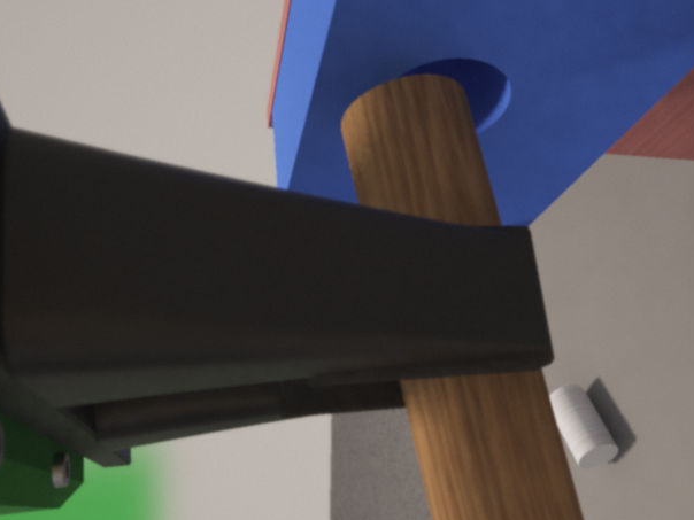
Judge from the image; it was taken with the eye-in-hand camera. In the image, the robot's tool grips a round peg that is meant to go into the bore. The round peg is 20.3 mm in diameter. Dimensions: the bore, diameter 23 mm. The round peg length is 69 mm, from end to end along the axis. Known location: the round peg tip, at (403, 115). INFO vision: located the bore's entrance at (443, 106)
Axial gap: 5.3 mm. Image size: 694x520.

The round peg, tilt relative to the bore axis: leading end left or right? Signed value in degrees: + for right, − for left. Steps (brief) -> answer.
Leading end at (403, 115)
50 mm back along its center line: (482, 423)
If it were straight, that would be at (445, 427)
The difference has a component of 36.7 px right
At about 7.17 px/mm, that's 36.7 / 7.17 = 5.1 mm
Its rear end leans asin(5.1 / 50) = 6° that way, so its leading end points left
Final answer: -6
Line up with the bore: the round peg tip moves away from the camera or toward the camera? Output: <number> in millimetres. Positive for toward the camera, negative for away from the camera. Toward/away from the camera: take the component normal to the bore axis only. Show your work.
Leading end at (403, 115), bore at (443, 106)
Gap along the axis ≈ 5.3 mm
Pushed straight in, it lands at (399, 87)
Its miss has a component of 27.2 px toward the camera
Scale that way ≈ 3.86 px/mm
Offset = 27.2 / 3.86 = 7.0 mm
Final answer: -7.0
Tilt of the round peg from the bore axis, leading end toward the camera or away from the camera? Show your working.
If it were straight, the round peg would be seen about 54° from end-on
It's seen about 60° from end-on
Its rear end leans 60 - 54 = 6° away from the camera, so its leading end points toward the camera
Final answer: toward
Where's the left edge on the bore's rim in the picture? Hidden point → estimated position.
(377, 119)
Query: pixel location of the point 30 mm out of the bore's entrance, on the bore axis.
(468, 268)
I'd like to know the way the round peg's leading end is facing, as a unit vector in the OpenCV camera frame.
[-0.22, -0.96, 0.19]
